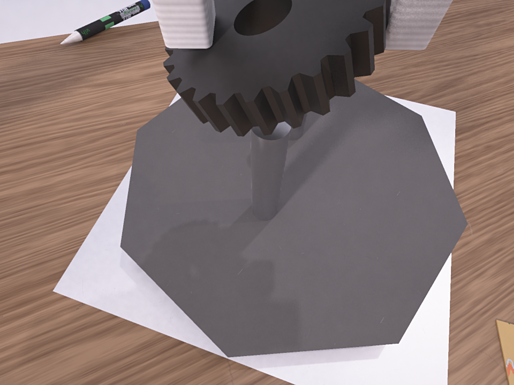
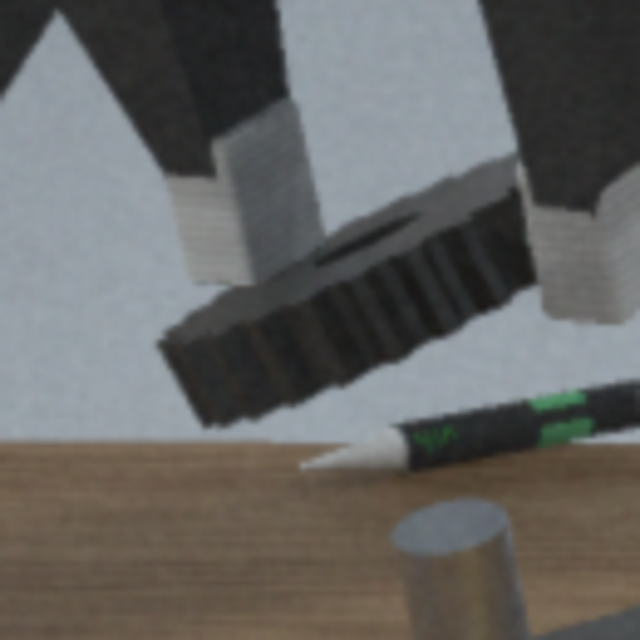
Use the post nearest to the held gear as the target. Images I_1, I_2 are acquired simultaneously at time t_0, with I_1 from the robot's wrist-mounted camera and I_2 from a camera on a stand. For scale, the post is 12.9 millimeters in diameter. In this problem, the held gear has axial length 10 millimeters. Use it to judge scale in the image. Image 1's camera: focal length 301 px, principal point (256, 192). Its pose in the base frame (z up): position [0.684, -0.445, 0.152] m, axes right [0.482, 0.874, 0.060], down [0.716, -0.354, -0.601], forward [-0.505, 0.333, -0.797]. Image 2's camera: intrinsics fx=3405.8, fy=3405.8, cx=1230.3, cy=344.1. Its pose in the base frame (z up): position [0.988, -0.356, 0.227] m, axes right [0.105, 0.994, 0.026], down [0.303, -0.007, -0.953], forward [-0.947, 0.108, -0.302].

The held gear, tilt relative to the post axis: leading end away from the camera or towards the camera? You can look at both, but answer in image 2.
towards
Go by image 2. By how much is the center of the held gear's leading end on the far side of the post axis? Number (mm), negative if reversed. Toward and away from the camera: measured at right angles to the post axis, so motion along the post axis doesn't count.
0.0
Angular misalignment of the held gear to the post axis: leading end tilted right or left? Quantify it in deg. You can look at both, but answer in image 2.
16 degrees right
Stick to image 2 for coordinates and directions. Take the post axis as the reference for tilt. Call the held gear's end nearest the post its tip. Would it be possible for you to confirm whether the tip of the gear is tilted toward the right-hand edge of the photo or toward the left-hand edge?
It is tilted toward the right-hand edge.
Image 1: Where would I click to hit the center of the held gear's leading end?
(276, 52)
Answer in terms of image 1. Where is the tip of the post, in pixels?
(270, 123)
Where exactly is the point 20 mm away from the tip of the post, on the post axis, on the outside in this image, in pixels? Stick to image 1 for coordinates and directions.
(274, 71)
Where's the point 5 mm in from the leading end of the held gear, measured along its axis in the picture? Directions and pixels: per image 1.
(269, 33)
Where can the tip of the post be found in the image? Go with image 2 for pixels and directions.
(449, 526)
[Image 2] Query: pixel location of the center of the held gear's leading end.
(408, 320)
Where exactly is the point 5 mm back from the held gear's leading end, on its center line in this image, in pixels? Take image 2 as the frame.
(386, 279)
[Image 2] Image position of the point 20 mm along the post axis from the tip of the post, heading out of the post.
(416, 366)
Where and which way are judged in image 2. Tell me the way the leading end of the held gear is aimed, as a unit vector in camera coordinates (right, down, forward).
[0.41, 0.88, 0.25]
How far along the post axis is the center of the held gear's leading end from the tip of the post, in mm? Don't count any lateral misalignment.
25.5 mm
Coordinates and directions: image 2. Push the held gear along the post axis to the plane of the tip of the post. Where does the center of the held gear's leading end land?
(450, 526)
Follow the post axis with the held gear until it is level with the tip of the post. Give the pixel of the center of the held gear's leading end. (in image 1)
(270, 123)
